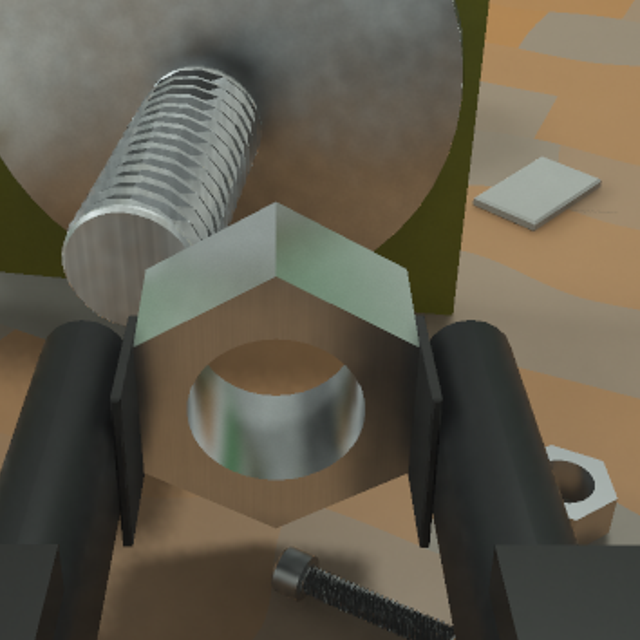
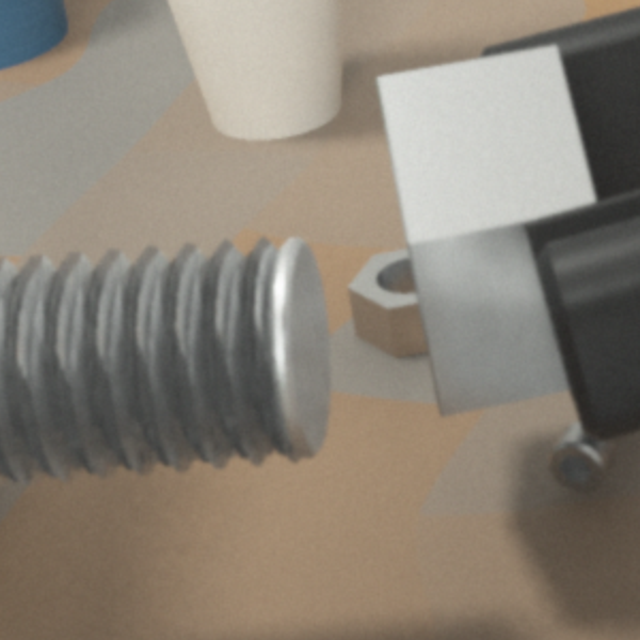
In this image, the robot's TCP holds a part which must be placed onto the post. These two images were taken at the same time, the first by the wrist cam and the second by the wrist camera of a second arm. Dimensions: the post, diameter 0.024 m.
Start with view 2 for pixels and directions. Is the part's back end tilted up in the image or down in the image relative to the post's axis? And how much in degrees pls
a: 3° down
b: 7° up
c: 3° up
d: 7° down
b
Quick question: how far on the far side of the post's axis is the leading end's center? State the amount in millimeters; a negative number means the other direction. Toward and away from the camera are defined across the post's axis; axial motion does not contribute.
23.1
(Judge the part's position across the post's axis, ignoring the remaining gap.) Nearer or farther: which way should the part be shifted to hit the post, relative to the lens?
Nearer
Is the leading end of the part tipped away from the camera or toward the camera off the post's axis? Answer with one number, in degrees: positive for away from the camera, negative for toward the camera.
-8
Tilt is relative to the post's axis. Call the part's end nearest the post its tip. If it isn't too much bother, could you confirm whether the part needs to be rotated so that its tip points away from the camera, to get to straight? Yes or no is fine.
Yes
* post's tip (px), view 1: (130, 272)
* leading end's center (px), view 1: (276, 331)
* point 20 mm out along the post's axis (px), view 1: (94, 346)
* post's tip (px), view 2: (311, 347)
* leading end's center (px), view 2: (408, 249)
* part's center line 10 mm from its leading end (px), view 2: (493, 232)
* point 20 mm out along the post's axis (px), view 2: (504, 331)
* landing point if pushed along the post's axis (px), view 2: (343, 254)
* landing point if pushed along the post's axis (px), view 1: (284, 303)
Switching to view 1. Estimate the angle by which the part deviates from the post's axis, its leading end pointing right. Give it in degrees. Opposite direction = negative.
-9
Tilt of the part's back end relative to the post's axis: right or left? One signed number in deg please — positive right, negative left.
9
